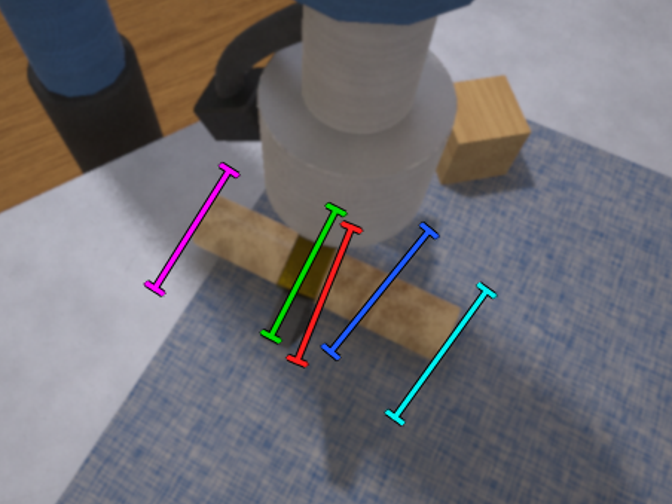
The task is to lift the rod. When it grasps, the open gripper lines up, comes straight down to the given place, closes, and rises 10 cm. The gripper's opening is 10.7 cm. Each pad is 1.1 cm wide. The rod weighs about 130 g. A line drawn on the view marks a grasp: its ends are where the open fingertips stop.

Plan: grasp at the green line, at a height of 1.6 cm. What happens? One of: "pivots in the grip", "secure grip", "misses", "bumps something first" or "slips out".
secure grip
